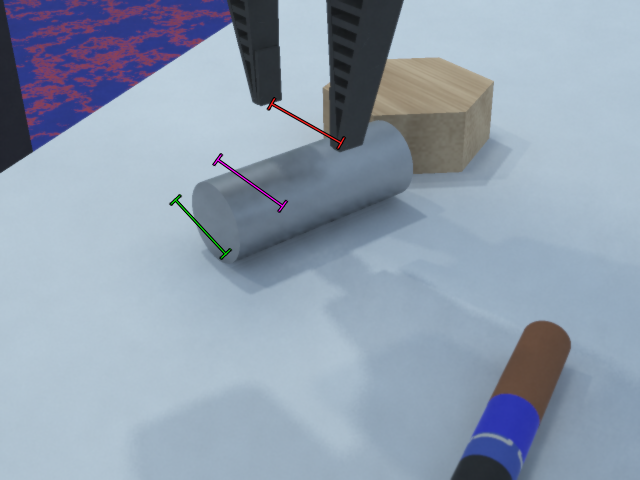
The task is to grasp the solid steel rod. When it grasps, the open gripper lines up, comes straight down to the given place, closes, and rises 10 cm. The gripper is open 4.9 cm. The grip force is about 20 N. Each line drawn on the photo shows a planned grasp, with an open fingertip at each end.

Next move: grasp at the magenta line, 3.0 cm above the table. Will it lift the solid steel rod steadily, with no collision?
No
